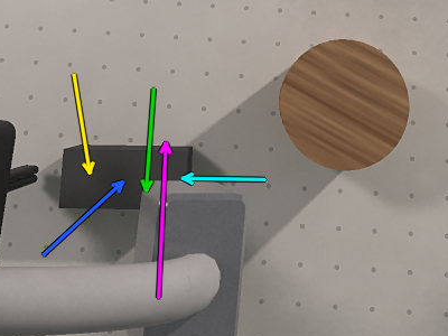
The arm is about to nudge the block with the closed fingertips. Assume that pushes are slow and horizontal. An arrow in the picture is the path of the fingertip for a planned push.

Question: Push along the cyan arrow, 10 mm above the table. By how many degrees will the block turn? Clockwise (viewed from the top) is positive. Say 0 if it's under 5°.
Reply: 0
